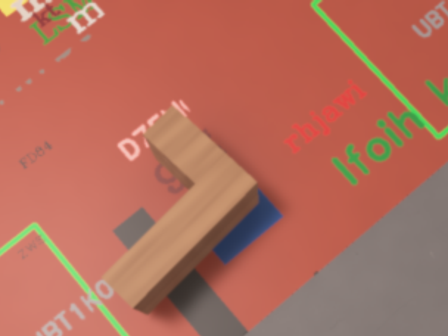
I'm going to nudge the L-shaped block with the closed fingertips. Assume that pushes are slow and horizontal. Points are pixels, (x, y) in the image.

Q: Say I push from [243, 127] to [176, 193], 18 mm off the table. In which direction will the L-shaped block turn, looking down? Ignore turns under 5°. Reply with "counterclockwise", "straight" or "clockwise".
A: counterclockwise
